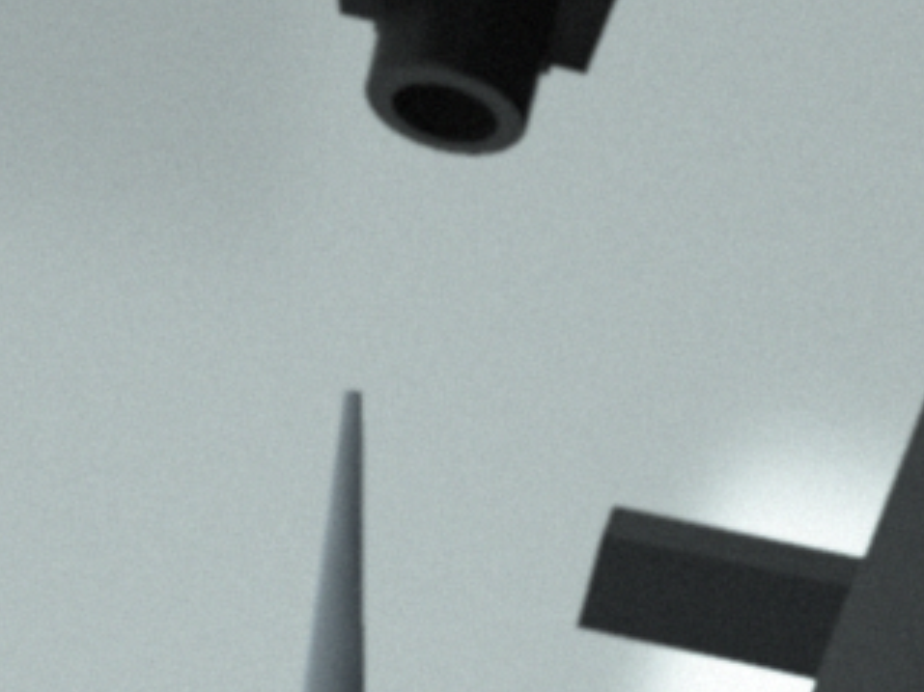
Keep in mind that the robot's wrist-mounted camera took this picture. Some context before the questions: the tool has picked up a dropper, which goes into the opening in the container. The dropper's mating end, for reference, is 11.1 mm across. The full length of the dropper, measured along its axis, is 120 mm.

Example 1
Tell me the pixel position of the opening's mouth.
[444, 114]

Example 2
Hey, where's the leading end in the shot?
[353, 392]

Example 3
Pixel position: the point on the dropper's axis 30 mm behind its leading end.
[335, 656]

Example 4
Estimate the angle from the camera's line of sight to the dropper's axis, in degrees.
76°

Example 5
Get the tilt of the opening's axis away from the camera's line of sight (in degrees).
66°

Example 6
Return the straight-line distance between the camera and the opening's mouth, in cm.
17.2 cm

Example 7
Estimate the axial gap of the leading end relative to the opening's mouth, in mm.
31.4 mm

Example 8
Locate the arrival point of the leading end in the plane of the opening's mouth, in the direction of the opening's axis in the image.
[424, 97]

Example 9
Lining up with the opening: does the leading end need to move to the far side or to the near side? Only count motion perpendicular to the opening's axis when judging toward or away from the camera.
far side

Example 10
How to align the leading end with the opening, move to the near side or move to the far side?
far side

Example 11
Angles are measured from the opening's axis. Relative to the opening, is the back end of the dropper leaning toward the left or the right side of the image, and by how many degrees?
Toward the right side, 11 degrees

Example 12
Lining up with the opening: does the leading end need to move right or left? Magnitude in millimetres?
right, 2.6 mm
